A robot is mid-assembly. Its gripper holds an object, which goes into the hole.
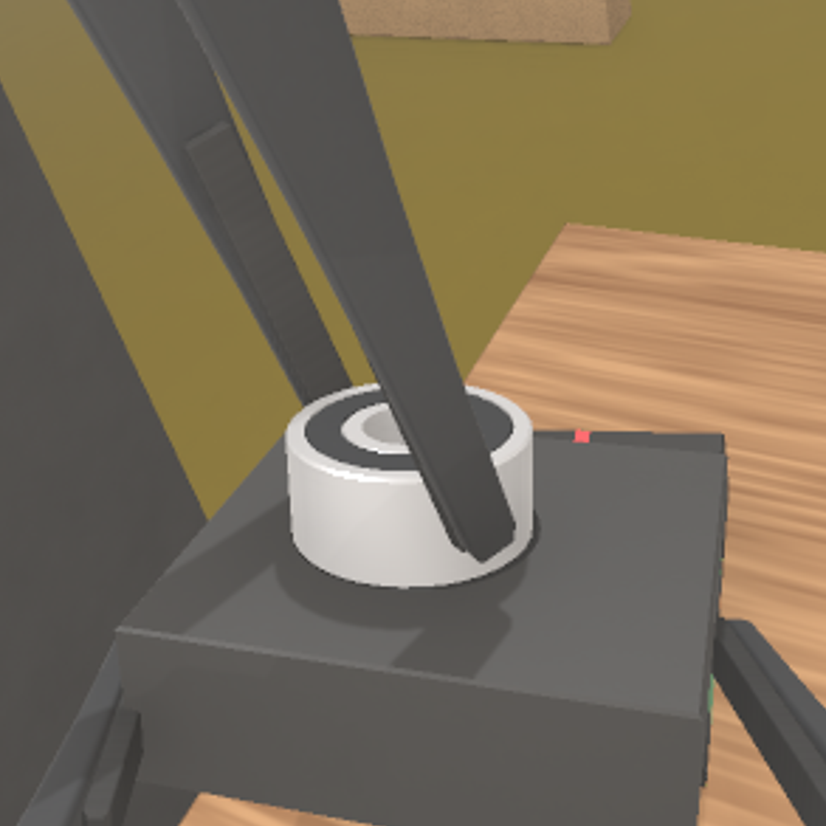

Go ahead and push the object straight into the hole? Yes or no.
Yes. It's lined up and straight, so slide it straight in.
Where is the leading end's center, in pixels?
[411, 524]
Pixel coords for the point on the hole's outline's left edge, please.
[291, 527]
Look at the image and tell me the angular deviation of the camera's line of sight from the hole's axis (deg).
61
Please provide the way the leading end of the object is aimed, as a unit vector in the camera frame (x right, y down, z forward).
[0.05, 0.93, 0.35]
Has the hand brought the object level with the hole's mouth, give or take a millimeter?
Yes
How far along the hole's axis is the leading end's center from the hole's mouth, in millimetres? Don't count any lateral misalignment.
0.2 mm
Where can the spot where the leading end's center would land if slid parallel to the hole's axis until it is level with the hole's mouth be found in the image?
[411, 526]
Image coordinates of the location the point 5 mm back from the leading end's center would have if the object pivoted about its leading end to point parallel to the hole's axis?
[410, 478]
